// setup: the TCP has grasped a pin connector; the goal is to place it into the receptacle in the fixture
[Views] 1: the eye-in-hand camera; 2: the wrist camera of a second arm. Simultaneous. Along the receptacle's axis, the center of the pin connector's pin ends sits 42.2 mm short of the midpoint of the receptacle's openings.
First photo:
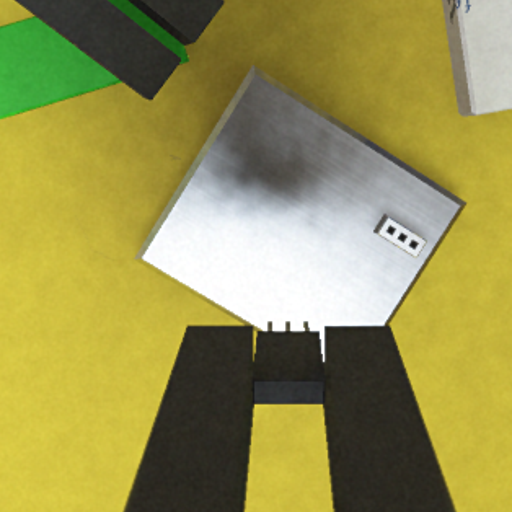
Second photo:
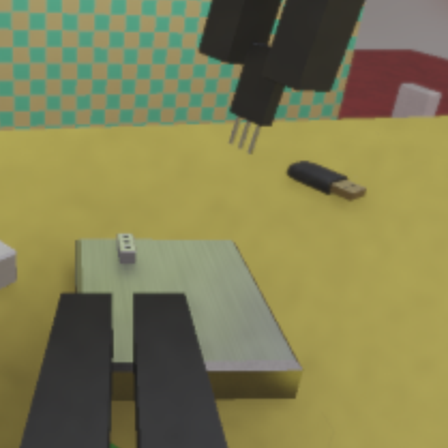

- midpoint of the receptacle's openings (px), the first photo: (402, 237)
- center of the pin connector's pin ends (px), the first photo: (288, 323)
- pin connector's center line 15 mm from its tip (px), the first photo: (288, 357)
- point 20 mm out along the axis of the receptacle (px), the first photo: (423, 250)
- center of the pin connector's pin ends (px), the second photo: (240, 148)
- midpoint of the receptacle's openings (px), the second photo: (126, 241)
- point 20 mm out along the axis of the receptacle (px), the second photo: (131, 187)
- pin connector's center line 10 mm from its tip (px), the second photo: (251, 113)
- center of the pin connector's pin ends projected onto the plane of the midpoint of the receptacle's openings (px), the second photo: (218, 278)
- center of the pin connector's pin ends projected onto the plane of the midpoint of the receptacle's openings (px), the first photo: (275, 280)
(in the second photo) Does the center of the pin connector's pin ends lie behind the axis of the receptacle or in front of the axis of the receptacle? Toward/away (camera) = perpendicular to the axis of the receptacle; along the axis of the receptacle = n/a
in front
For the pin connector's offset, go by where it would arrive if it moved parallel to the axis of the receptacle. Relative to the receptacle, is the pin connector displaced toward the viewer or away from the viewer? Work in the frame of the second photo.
Toward the viewer
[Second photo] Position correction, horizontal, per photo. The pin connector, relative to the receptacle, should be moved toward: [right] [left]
Left
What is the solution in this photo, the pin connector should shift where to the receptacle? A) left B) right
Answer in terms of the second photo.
A
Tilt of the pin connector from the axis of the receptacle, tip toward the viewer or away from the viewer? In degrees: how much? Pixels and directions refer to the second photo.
3 deg toward
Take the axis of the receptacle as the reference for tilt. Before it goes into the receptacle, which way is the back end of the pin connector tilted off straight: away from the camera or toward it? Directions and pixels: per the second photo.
The back end is tilted 3° away from the camera.
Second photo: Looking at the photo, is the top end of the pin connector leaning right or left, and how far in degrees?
Right, 8°
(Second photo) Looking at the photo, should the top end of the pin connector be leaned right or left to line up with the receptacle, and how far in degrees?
Left, 8°
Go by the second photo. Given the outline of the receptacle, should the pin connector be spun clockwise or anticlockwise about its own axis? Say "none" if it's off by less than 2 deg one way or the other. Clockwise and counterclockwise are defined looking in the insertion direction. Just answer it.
clockwise
